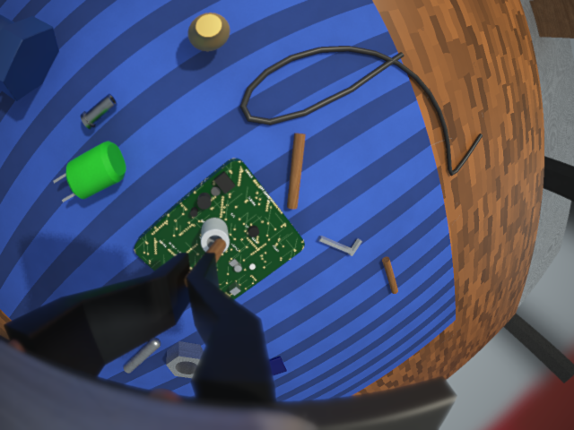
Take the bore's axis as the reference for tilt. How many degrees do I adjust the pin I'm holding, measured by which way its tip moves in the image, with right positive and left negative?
-14°

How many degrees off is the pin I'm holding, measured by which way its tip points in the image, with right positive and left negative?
14°

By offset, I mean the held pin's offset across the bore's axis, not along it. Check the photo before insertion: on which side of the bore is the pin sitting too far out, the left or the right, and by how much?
The right, 2.6 mm

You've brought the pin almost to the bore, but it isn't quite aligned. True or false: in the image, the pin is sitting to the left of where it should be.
False

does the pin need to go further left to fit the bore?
yes

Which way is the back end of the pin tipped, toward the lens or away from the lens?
Toward the lens

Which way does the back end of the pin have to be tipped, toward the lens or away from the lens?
Away from the lens

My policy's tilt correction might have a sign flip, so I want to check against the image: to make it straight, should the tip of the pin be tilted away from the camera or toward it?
The tip should be tilted toward the camera.
